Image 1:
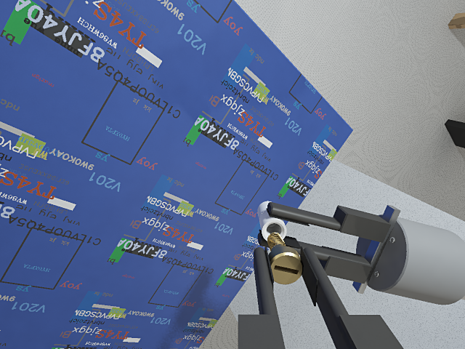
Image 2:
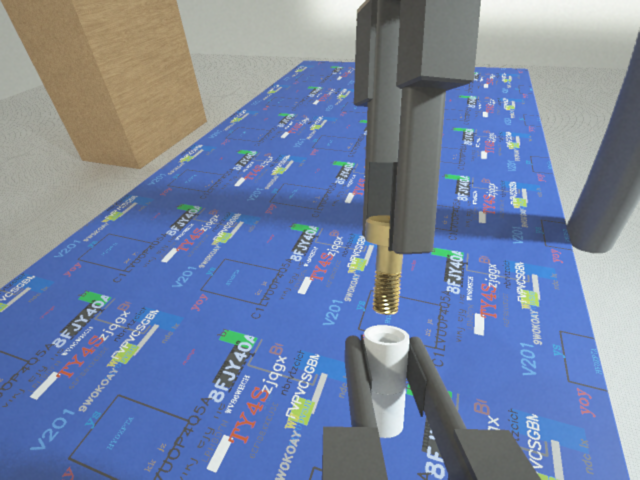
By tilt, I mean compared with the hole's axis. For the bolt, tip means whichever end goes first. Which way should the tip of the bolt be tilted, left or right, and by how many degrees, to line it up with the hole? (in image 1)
Right, 2 degrees

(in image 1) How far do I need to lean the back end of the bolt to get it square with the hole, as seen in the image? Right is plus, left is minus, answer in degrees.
-2°

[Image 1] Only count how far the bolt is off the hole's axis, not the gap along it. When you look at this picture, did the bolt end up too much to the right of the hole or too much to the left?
left

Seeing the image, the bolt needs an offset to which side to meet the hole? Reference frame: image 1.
The right

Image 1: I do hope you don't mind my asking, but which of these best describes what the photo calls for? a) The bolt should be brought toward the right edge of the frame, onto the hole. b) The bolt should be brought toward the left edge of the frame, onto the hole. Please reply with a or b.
a
